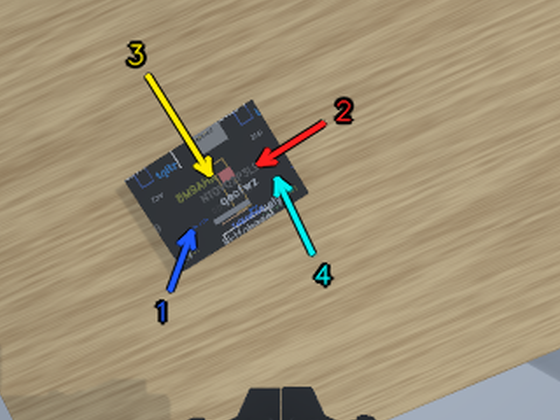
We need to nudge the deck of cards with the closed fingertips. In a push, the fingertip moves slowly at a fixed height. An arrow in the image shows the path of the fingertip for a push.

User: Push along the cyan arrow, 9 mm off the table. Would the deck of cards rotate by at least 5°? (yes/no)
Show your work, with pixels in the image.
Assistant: The push goes from [312, 253] to [277, 179].
In the image, it goes mostly up.
The center of mass is at [218, 187].
The push's line passes right of the center of mass.
Pushing up, right of the center of mass, turns it counterclockwise.
Answer: yes
